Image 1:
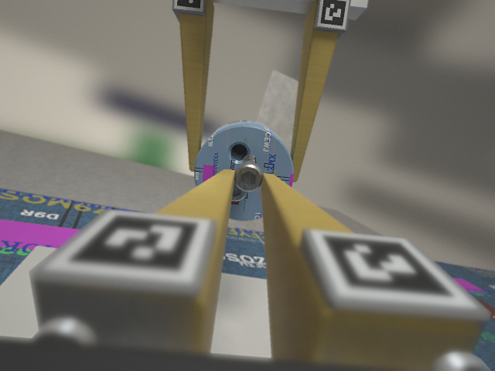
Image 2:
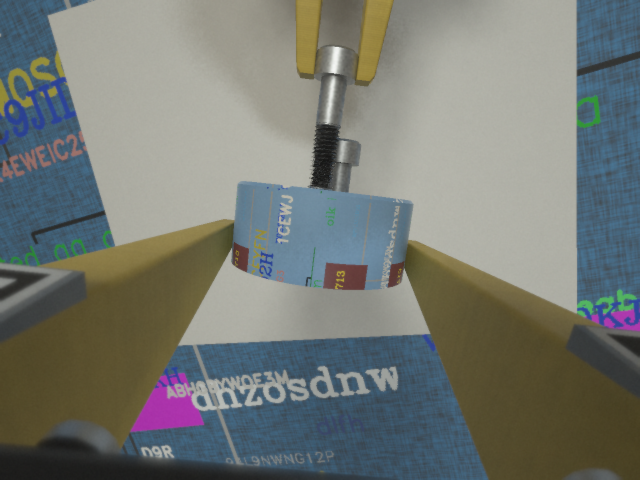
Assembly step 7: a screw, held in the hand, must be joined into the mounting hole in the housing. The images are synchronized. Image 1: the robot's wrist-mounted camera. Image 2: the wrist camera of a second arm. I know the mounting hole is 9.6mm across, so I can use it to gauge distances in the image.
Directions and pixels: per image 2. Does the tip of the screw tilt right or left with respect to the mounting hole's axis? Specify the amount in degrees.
1.3° left
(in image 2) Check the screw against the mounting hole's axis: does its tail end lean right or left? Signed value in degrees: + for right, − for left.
1.3
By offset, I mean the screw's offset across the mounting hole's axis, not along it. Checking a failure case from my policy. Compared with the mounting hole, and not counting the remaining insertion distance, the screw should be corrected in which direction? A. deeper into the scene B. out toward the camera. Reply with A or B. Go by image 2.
B
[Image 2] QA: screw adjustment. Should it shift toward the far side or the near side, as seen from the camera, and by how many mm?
Near side, 3.7 mm
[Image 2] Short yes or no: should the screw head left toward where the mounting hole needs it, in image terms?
No
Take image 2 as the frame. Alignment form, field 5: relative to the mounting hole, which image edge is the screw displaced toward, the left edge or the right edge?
Left edge
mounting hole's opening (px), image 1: [239, 153]
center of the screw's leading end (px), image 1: [249, 161]
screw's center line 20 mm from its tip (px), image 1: [249, 168]
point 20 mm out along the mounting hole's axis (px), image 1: [237, 161]
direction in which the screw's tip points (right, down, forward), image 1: [0.02, -0.29, 0.96]
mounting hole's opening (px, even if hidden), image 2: [340, 192]
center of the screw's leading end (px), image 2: [319, 189]
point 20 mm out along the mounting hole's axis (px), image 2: [349, 123]
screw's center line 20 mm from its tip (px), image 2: [328, 122]
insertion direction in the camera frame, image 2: [-0.11, 0.98, 0.14]
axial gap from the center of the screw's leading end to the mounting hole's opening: 0.3 mm
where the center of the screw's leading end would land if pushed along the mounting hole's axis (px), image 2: [319, 189]
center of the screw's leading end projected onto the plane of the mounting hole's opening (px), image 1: [249, 161]
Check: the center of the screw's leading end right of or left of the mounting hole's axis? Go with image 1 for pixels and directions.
right
